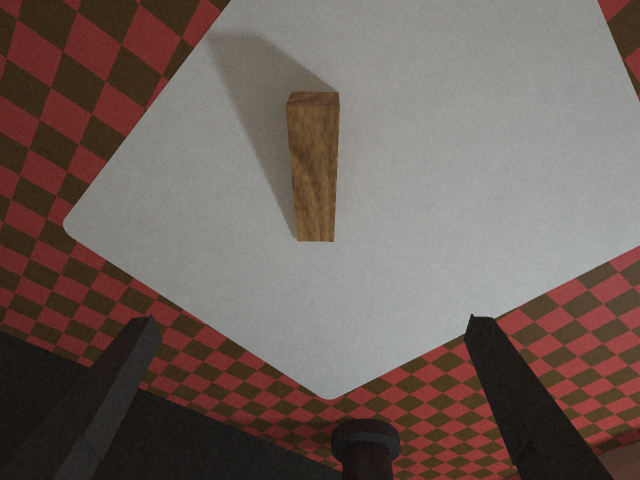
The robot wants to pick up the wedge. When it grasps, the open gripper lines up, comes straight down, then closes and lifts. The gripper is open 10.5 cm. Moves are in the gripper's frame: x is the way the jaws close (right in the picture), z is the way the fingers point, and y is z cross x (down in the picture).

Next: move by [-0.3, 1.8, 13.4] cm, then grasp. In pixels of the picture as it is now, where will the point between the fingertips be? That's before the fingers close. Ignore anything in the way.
[315, 195]

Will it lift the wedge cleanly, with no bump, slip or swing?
No.

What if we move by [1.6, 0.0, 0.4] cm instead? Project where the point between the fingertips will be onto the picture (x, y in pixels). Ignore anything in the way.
[356, 317]

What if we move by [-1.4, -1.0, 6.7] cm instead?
[287, 207]
